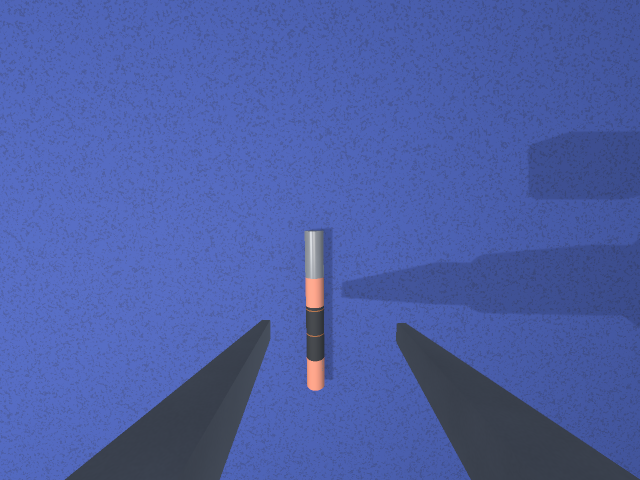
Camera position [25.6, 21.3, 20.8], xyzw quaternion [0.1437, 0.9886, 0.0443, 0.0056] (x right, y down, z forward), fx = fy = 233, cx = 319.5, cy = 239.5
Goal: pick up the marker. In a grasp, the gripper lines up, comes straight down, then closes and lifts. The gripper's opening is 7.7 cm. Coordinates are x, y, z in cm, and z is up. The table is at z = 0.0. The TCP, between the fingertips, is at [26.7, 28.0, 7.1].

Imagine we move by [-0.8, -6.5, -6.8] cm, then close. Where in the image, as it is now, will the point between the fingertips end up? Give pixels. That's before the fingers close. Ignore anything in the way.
[316, 222]

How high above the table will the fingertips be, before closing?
0.3 cm

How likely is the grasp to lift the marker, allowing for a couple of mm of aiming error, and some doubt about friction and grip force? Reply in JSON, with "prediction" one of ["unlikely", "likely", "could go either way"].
{"prediction": "could go either way"}

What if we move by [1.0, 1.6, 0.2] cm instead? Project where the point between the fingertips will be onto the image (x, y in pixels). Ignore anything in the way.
[324, 360]

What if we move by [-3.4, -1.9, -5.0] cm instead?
[363, 267]

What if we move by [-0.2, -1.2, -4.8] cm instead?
[327, 287]

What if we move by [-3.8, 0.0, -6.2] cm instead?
[371, 284]

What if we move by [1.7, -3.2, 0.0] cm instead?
[291, 289]

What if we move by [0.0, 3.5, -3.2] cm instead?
[343, 352]

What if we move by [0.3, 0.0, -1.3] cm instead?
[327, 322]

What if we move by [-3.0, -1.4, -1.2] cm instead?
[370, 289]
